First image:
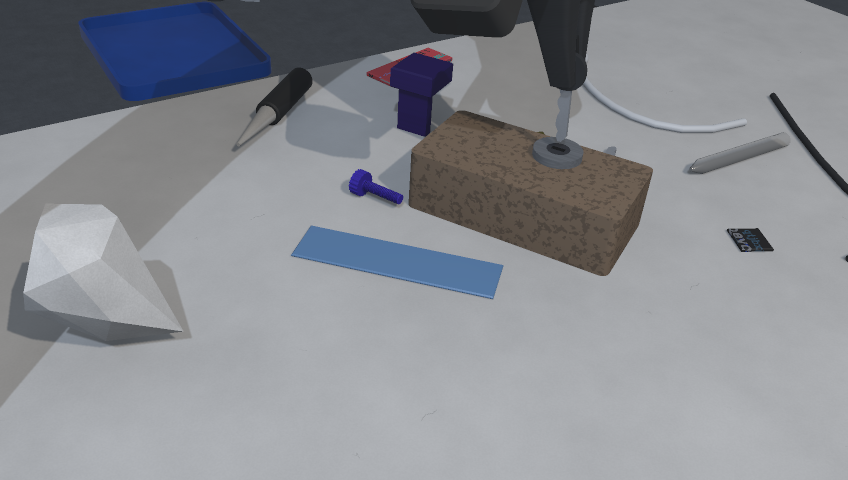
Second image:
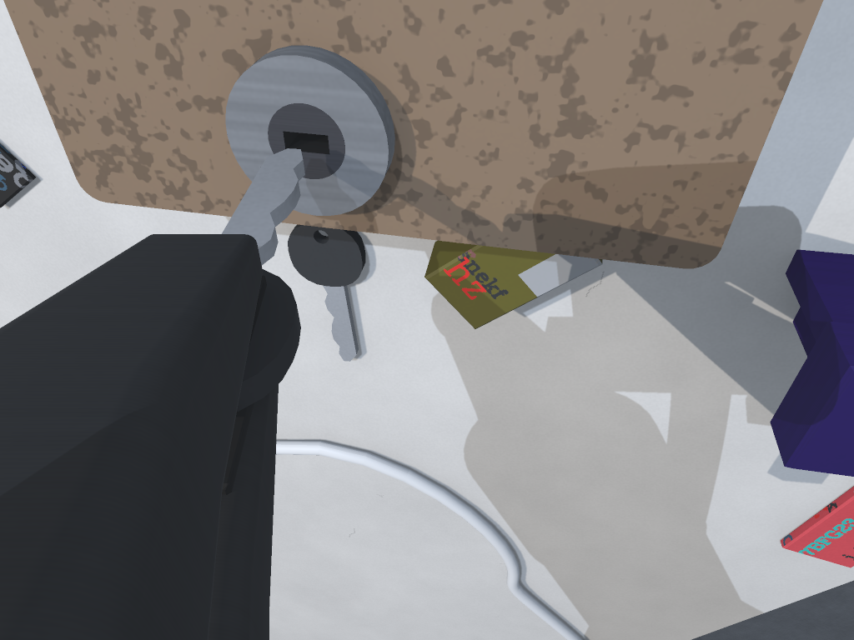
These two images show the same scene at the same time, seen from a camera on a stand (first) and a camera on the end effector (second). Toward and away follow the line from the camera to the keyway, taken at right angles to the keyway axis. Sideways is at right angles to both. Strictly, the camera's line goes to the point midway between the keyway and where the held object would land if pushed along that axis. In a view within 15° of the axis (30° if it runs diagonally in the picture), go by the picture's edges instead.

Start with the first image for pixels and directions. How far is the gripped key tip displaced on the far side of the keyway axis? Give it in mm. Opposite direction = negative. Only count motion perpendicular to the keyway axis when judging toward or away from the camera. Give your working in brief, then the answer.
The first image: tip at (559, 140), keyway at (558, 148)
The second image: tip at (295, 156), keyway at (306, 142)
Let g be the gap along the axis, d the offset away from the first image's camera, and s the offset to the right in the first image
s ≈ 0.0 mm
In the first image it looks 4.4 mm out along the axis: 0.88 g + 0.48 d = 4.4
In the second image it looks -0.1 mm across the axis (right is positive): 0.82 d - 0.57 s = -0.1
Solving: g = 5.1 mm, d = -0.1 mm
=> -0.1
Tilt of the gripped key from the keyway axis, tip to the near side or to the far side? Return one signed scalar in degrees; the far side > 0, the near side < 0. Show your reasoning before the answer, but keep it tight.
Tip at (559, 140)
20 mm back along its center line: (563, 105)
If it were straight, that would be at (565, 106)
The difference has a component of 1.1 px to the far side
At about 0.86 px/mm, that's 1.1 / 0.86 = 1.3 mm
Its tail end leans asin(1.3 / 20) = 4° that way, so its tip points to the near side
=> -4
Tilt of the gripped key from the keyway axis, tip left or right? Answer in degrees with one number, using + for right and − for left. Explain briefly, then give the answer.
Tip at (559, 140)
20 mm back along its center line: (563, 105)
If it were straight, that would be at (565, 106)
The difference has a component of 2.5 px left
At about 1.96 px/mm, that's 2.5 / 1.96 = 1.3 mm
Its tail end leans asin(1.3 / 20) = 4° that way, so its tip points right
=> +4
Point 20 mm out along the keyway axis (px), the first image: (564, 115)
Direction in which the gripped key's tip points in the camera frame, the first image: [-0.01, 0.85, 0.53]
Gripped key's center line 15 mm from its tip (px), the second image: (266, 211)
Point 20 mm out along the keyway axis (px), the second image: (258, 206)
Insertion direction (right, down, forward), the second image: [0.18, -0.65, 0.74]
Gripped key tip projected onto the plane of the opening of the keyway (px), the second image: (306, 142)
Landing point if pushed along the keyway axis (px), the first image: (558, 149)
